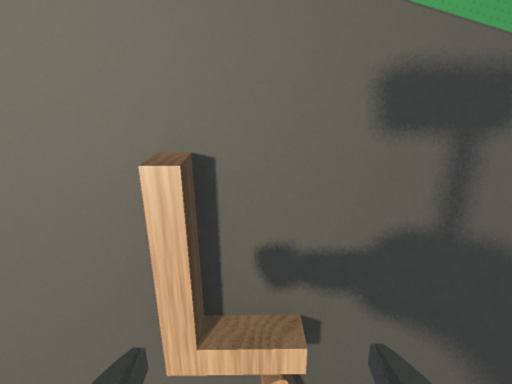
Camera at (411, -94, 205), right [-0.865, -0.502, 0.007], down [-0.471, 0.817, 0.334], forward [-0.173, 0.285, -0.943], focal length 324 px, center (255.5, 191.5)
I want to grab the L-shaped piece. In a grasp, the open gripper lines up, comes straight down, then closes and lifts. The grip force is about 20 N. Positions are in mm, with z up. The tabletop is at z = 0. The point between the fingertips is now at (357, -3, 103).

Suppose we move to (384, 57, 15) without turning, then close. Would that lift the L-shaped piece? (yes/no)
yes
